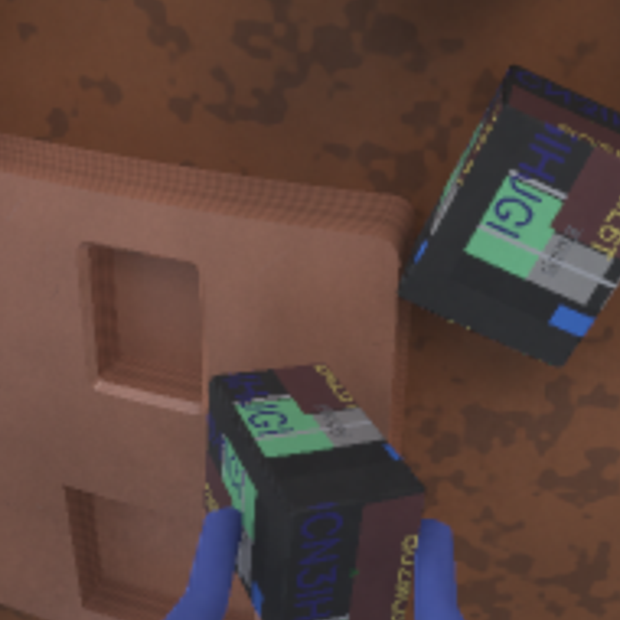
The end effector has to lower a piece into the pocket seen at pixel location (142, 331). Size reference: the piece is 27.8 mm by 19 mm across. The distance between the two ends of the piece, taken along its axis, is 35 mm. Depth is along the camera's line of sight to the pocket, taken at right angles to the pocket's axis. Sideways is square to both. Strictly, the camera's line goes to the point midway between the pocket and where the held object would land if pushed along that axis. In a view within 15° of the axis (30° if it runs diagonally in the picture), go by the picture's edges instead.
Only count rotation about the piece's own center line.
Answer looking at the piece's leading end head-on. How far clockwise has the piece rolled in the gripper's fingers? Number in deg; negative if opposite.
-3
